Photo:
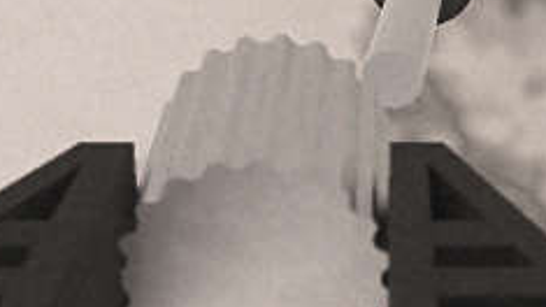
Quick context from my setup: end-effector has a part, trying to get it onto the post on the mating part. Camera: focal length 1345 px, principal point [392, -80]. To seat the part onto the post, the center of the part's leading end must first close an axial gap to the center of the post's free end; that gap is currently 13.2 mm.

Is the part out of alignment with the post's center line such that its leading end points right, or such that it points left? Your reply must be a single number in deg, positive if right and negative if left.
-7.2
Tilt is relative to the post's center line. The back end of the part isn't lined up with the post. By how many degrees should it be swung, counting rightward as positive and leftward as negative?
-7.2°
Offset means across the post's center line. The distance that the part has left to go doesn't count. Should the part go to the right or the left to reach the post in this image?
The right
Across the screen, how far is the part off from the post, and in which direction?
8.3 mm to the left
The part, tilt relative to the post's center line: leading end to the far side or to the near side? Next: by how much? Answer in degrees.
0.1° to the near side
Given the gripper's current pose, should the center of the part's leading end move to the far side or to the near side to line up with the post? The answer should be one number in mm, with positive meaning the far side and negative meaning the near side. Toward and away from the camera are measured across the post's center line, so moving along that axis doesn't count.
-3.1
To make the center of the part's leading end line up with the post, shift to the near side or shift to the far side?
near side
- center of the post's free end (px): [391, 79]
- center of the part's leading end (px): [276, 138]
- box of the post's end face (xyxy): [360, 50, 422, 107]
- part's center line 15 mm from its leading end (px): [261, 232]
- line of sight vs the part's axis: 30.0°
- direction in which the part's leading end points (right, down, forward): [0.00, -0.35, 0.94]
